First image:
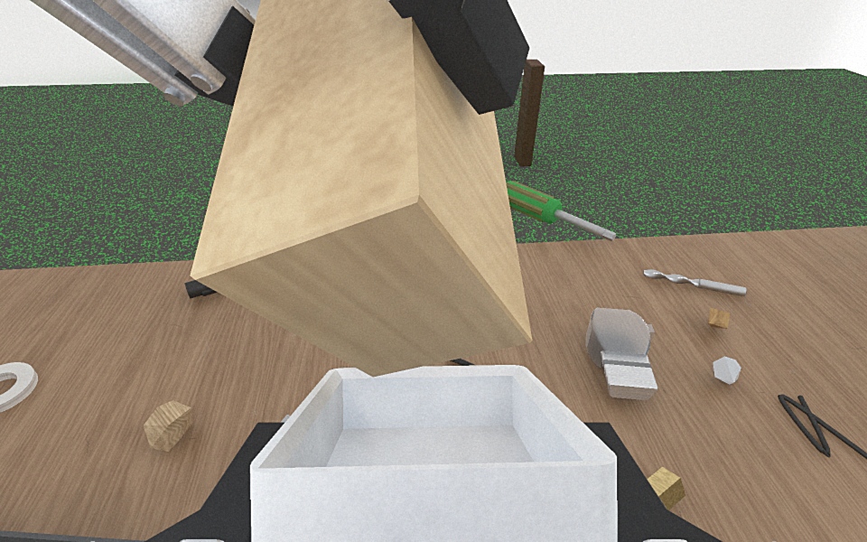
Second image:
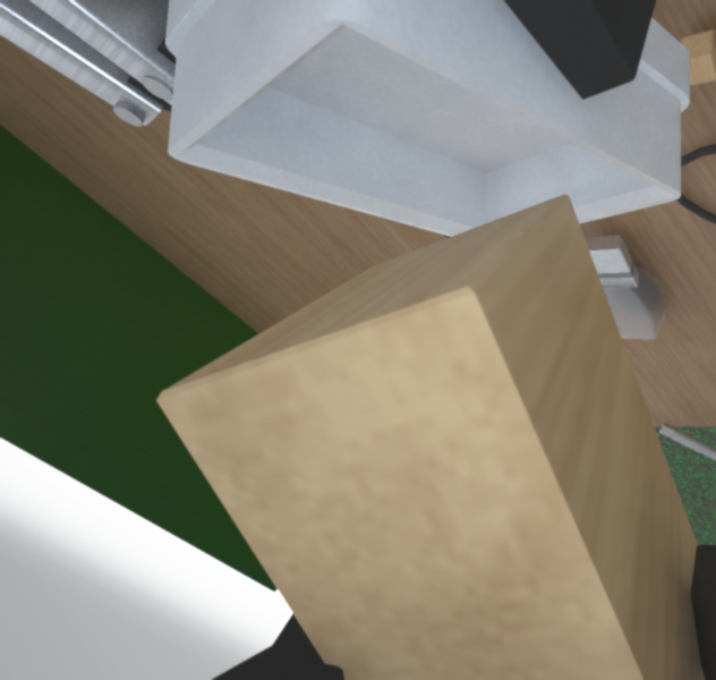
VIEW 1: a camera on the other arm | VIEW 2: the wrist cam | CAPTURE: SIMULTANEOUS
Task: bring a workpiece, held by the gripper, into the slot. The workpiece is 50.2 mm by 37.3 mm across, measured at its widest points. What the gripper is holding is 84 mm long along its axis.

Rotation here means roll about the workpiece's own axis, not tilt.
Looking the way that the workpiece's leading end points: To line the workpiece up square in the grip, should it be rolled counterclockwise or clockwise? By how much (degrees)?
11 degrees clockwise

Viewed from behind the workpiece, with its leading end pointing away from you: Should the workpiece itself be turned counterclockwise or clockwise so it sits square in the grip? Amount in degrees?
11 degrees clockwise

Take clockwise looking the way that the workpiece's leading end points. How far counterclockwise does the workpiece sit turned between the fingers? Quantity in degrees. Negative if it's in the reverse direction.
+11
